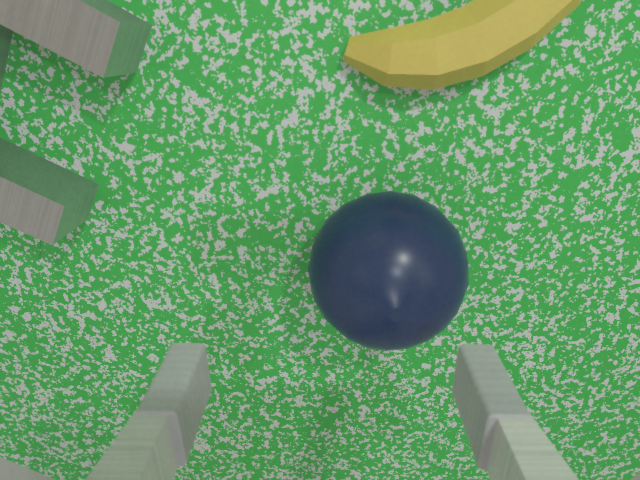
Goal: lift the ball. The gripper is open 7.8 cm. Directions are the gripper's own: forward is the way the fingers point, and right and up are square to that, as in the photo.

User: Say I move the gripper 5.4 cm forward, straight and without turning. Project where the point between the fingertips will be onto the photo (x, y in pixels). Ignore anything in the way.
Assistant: (330, 281)

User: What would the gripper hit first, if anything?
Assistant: The ball

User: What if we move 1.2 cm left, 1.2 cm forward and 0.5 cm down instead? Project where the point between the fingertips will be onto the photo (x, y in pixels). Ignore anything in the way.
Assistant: (295, 355)

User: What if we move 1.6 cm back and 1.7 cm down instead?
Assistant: (330, 448)

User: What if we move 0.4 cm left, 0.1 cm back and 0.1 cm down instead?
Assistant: (319, 371)

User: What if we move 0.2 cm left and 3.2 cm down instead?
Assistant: (325, 440)

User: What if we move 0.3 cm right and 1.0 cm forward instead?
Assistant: (339, 347)

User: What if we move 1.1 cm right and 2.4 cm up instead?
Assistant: (369, 305)

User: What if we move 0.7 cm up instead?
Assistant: (330, 350)

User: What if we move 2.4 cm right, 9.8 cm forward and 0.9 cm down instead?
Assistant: (376, 255)
